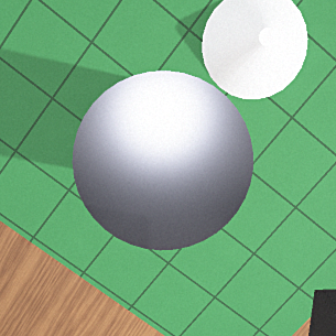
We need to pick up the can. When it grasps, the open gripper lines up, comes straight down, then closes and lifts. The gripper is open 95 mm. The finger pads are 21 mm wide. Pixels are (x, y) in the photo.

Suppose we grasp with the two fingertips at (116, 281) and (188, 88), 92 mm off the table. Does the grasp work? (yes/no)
no
